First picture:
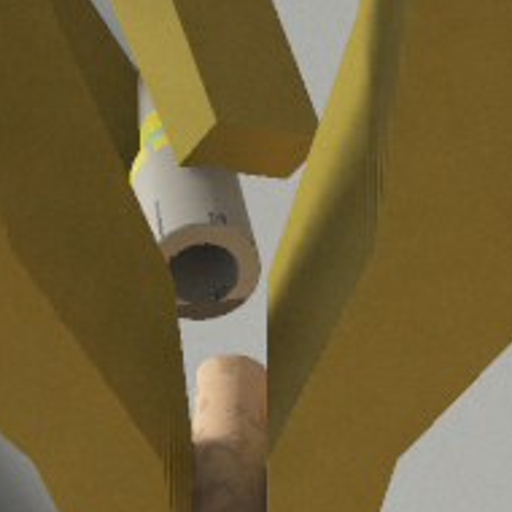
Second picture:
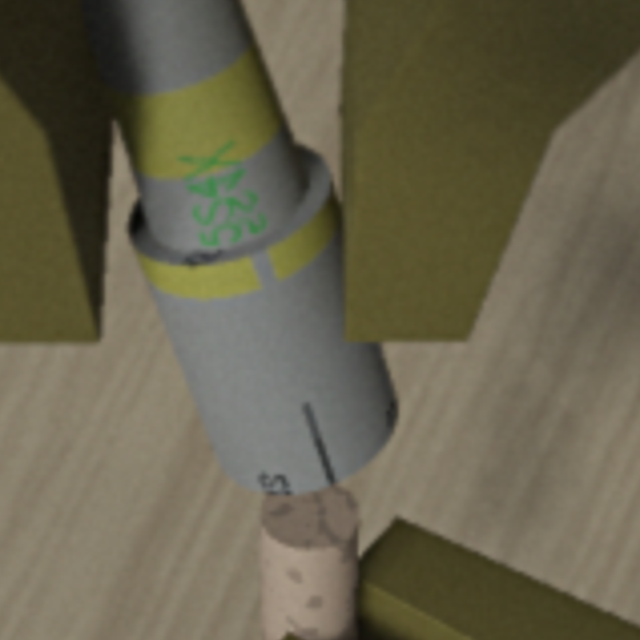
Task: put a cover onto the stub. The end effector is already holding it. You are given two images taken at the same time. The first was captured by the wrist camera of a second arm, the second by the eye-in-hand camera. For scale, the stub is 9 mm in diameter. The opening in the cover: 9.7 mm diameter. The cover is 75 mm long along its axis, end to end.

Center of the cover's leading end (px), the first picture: [202, 274]
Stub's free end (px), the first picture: [232, 376]
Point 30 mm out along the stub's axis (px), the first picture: [236, 205]
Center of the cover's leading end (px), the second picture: [306, 426]
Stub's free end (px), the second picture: [309, 513]
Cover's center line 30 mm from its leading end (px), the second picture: [202, 125]
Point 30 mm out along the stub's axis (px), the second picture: [312, 240]
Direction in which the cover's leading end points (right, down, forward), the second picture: [0.24, 0.80, 0.55]
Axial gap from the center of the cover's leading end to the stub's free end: 14.7 mm
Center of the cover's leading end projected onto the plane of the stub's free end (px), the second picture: [305, 552]
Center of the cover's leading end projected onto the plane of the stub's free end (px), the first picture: [199, 363]
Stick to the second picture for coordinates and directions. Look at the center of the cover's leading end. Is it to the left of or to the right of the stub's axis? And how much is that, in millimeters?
Left, 0.3 mm
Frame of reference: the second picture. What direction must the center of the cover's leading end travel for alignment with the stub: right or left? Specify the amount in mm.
Right, 0.3 mm
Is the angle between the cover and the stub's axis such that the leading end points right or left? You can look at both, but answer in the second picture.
Right
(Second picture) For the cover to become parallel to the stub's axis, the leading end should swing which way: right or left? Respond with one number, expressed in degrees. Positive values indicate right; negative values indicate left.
-14.7
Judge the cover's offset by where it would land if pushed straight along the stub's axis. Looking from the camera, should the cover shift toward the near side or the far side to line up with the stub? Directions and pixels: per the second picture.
Far side
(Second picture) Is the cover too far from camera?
No
